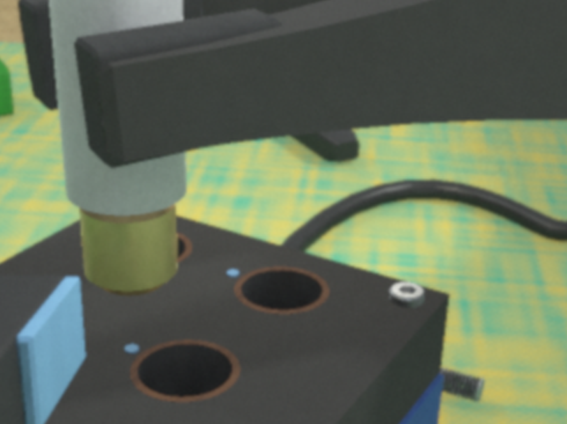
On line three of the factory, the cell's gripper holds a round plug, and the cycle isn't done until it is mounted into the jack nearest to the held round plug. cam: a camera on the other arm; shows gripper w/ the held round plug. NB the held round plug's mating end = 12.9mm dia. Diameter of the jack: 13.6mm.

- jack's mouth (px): (185, 369)
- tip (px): (131, 280)
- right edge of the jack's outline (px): (232, 366)
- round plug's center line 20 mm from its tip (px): (124, 148)
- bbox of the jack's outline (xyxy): [137, 344, 232, 397]
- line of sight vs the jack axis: 55.7°
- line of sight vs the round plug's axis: 60.9°
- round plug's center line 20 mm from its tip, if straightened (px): (124, 148)
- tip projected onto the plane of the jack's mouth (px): (135, 353)

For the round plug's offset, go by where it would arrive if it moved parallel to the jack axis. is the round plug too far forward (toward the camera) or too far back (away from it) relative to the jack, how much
too far back, 4.8 mm

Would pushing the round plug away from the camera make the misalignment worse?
Yes
